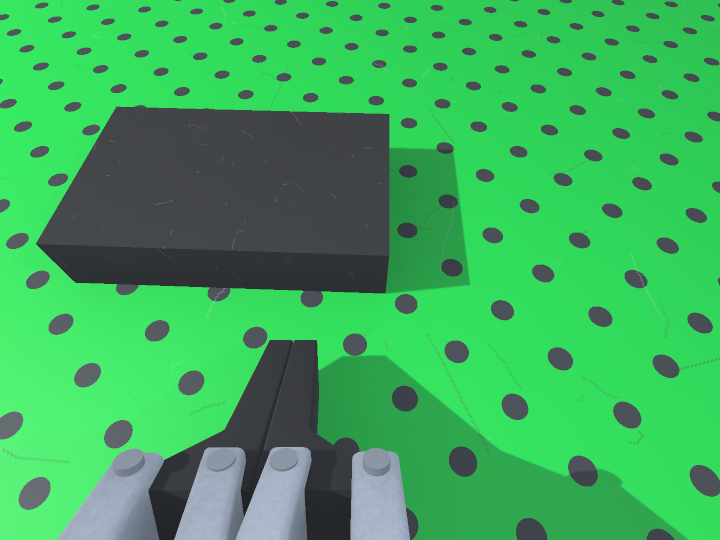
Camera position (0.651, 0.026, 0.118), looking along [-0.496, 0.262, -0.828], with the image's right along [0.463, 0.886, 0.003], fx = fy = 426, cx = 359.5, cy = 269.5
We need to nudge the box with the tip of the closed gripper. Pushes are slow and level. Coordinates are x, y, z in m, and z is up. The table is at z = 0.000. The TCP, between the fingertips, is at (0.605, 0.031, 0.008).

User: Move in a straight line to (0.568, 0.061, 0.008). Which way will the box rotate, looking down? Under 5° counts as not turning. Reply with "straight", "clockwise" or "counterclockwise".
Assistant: counterclockwise

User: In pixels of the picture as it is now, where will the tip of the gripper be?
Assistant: (336, 230)

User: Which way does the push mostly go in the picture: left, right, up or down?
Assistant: up

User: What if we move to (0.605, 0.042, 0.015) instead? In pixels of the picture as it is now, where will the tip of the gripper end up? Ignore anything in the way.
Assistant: (332, 337)

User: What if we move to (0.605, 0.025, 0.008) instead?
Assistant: (274, 377)

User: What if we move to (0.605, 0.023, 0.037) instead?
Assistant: (241, 332)
